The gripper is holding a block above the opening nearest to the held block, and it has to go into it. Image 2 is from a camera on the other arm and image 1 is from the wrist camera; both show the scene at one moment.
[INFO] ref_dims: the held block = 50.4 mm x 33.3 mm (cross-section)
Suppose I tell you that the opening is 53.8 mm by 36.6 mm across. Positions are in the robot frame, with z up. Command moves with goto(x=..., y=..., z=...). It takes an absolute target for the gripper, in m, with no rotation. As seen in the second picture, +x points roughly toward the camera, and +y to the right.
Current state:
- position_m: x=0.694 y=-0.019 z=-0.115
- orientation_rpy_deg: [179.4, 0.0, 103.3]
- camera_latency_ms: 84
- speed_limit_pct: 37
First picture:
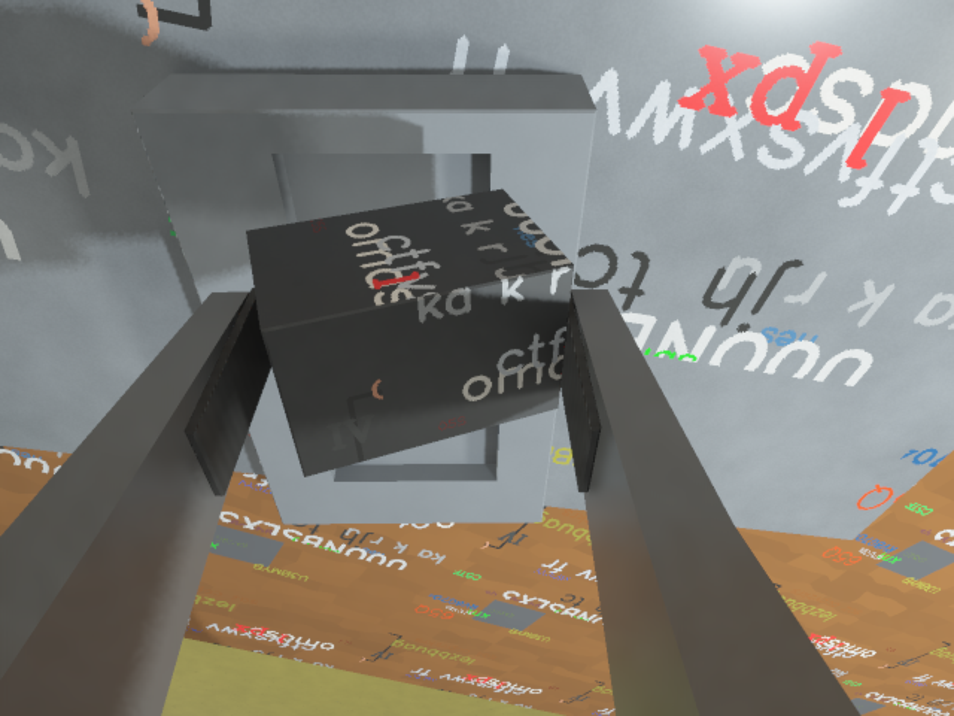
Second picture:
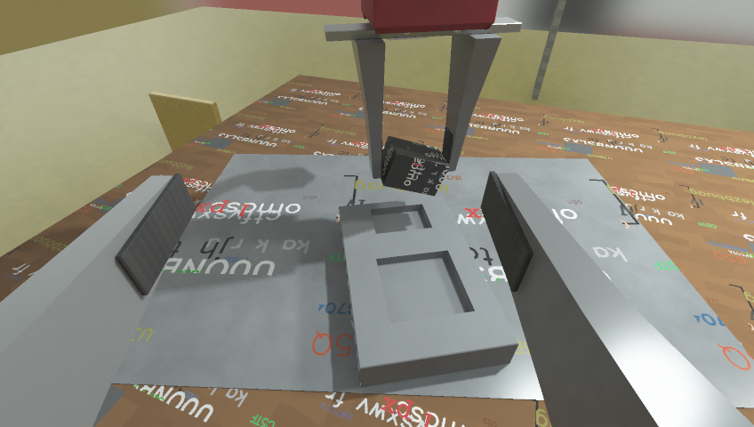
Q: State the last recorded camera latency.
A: 84 ms
